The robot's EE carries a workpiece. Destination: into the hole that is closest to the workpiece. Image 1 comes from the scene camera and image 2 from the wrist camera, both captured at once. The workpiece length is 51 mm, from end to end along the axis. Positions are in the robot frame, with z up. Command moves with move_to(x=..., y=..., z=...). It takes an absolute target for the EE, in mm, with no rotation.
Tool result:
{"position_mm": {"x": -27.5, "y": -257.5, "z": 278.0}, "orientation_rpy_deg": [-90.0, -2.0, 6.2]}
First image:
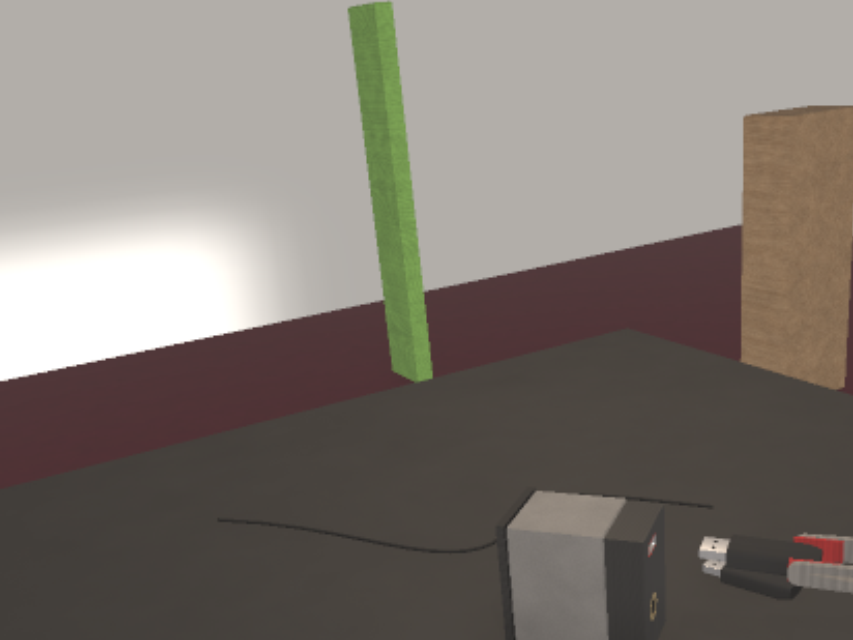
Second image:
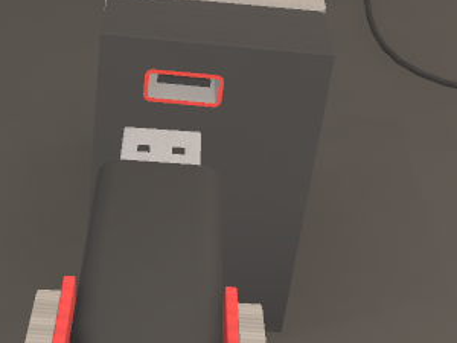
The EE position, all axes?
{"x": -27.5, "y": -257.5, "z": 278.0}

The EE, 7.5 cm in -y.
move_to(x=-27.5, y=-332.5, z=278.0)

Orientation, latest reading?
[-90.0, -2.0, 6.2]
